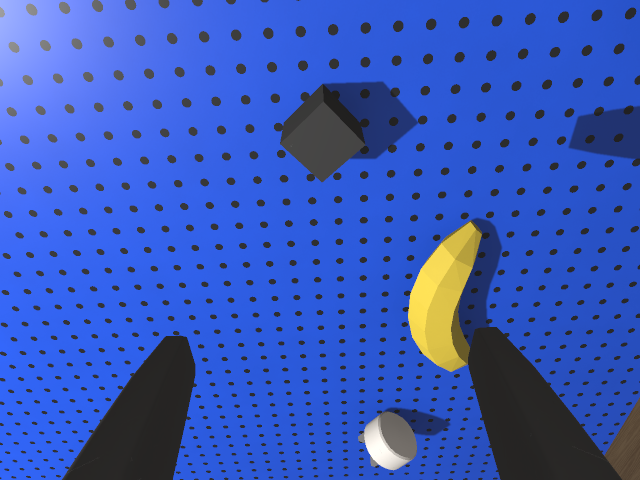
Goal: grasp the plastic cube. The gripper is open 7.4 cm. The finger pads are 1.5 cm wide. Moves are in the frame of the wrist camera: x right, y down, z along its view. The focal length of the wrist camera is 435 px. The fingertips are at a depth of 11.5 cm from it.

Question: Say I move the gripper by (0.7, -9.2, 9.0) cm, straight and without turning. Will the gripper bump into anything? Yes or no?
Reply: No

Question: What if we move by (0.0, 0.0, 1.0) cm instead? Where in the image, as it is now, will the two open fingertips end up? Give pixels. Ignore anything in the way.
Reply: (202, 342) and (458, 335)

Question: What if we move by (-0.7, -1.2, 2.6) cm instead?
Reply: (195, 295) and (422, 288)

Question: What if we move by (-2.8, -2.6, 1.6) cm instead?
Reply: (116, 251) and (360, 244)
